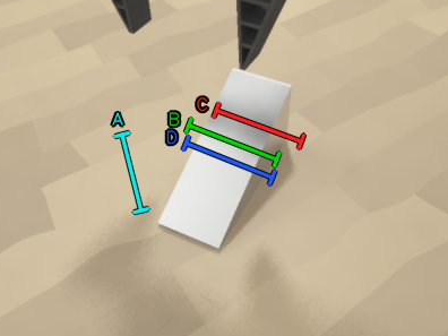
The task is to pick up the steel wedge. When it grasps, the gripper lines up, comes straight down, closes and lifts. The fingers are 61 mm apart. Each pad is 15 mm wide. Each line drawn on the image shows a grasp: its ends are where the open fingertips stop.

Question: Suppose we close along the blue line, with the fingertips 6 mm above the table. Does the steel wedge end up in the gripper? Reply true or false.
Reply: true
